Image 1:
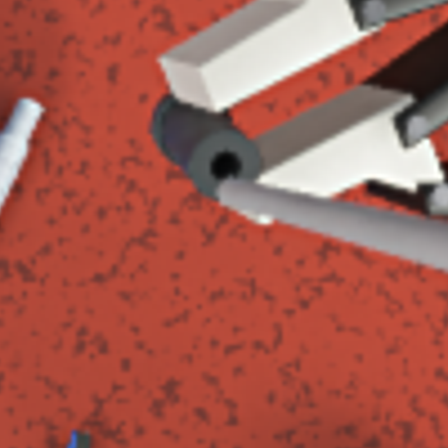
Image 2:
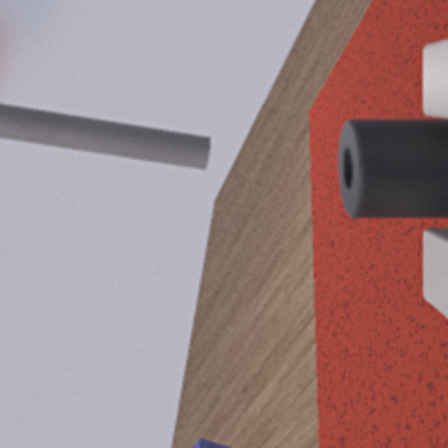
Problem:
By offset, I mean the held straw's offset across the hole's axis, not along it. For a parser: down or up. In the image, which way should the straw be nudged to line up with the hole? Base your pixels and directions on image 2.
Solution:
down
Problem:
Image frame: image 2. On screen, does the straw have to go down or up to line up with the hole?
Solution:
Down
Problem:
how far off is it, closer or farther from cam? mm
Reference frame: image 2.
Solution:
farther, 2 mm
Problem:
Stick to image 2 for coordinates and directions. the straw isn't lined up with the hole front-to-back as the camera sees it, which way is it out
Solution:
back, away from the camera
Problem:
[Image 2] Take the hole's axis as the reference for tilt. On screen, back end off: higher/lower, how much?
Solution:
Higher, 9°
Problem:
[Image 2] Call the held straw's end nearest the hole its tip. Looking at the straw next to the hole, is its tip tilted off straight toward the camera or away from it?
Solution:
Its tip is tilted off away from the camera.
